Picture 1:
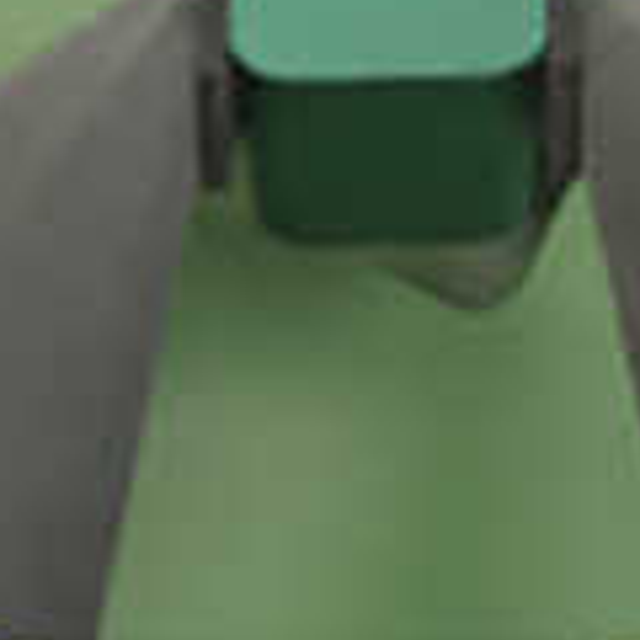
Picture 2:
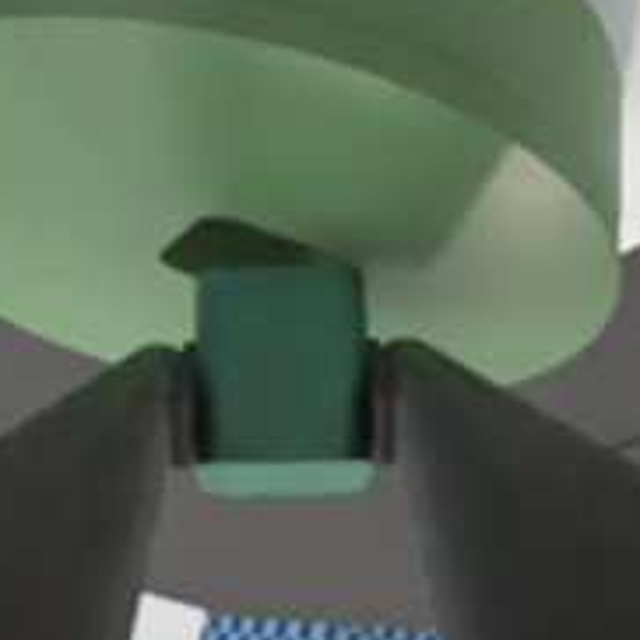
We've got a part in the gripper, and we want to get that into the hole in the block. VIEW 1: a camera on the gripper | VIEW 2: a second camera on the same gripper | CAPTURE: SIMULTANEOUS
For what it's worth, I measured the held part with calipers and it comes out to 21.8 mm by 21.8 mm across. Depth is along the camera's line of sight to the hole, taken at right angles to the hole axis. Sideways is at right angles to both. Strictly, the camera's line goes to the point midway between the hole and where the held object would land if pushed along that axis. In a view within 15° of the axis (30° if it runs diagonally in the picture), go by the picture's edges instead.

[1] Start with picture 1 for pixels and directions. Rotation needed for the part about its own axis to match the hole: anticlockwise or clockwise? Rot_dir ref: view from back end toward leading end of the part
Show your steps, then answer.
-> Across its leading end, its midline runs from [255, 132] to [523, 126]
Matched to the hole, that would run from [271, 82] to [511, 178]
So it's rolled about 27° anticlockwise
=> clockwise
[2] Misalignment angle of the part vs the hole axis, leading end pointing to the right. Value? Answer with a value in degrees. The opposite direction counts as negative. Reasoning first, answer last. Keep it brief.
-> Leading end at [389, 130]
10 mm back along its center line: [388, 65]
If it were straight, that would be at [414, 70]
The difference has a component of 25.7 px to the left
At about 12.88 px/mm, that's 25.7 / 12.88 = 2.0 mm
Its back end leans asin(2.0 / 10) = 12° that way, so its leading end points to the right
=> 12
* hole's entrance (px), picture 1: [433, 163]
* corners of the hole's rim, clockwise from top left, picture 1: [374, 8], [603, 123], [498, 330], [251, 201]
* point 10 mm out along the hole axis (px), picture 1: [460, 106]
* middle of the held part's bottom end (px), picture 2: [280, 295]
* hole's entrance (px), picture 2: [252, 264]
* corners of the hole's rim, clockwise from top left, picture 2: [149, 260], [210, 208], [365, 266], [288, 311]
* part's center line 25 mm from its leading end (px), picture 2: [283, 477]
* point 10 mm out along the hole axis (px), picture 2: [238, 331]
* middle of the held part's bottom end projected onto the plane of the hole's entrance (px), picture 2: [285, 272]
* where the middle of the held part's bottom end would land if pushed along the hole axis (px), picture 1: [381, 150]
